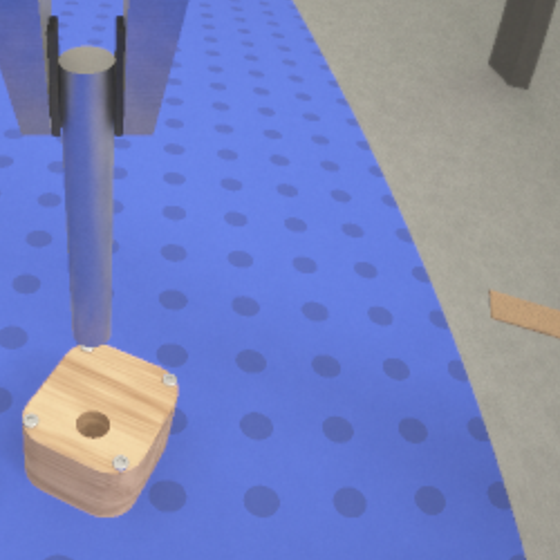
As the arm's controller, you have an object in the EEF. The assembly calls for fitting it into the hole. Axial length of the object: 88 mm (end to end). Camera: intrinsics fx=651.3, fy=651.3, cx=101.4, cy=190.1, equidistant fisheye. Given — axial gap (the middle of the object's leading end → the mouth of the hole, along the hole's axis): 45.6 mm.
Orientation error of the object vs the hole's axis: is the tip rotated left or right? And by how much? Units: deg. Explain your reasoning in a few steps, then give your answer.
Tip at (91, 331)
50 mm back along its center line: (89, 202)
If it were straight, that would be at (101, 187)
The difference has a component of 11.1 px left
At about 4.25 px/mm, that's 11.1 / 4.25 = 2.6 mm
Its back end leans asin(2.6 / 50) = 3° that way, so its tip points right
=> Right, 3°
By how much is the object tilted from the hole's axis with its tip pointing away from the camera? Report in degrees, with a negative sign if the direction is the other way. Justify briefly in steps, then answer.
Tip at (91, 331)
50 mm back along its center line: (89, 202)
If it were straight, that would be at (101, 187)
The difference has a component of 14.3 px closer to the camera
At about 2.43 px/mm, that's 14.3 / 2.43 = 5.9 mm
Its back end leans asin(5.9 / 50) = 7° that way, so its tip points farther from the camera
=> +7
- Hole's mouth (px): (92, 424)
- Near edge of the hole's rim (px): (91, 438)
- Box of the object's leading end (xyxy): [72, 316, 111, 347]
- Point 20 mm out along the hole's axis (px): (95, 388)
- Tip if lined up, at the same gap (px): (100, 333)
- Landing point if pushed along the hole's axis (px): (85, 422)
